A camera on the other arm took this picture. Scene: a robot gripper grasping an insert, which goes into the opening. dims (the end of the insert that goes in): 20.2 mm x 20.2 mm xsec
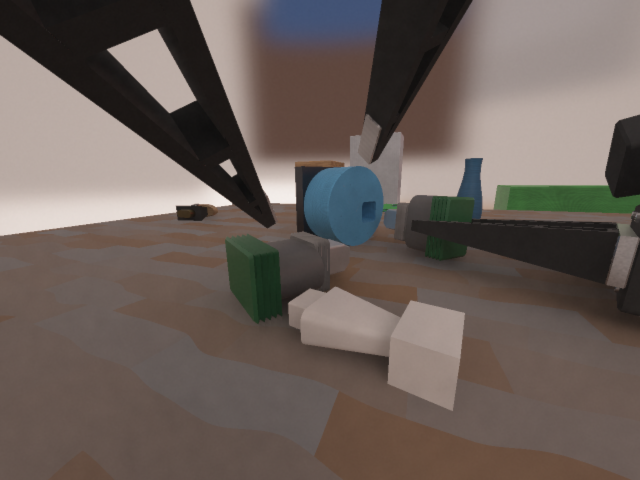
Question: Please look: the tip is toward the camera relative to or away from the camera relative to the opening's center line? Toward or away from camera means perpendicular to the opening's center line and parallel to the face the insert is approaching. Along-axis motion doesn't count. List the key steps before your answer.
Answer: Tip at (388, 217), opening at (369, 211)
Gap along the axis ≈ 18.8 mm
Pushed straight in, it lands at (374, 215)
Its miss has a component of 6.1 px away from the camera
Scale that way ≈ 0.57 px/mm
Offset = 6.1 / 0.57 = 10.7 mm
=> Away

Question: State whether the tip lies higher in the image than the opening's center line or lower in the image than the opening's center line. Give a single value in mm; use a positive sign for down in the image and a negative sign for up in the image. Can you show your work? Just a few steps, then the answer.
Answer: Tip at (388, 217), opening at (369, 211)
Gap along the axis ≈ 18.8 mm
Pushed straight in, it lands at (374, 215)
Its miss has a component of 3.3 px down in the image
Scale that way ≈ 0.89 px/mm
Offset = 3.3 / 0.89 = 3.7 mm
=> 3.7
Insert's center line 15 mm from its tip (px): (398, 219)
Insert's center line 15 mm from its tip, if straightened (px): (400, 219)
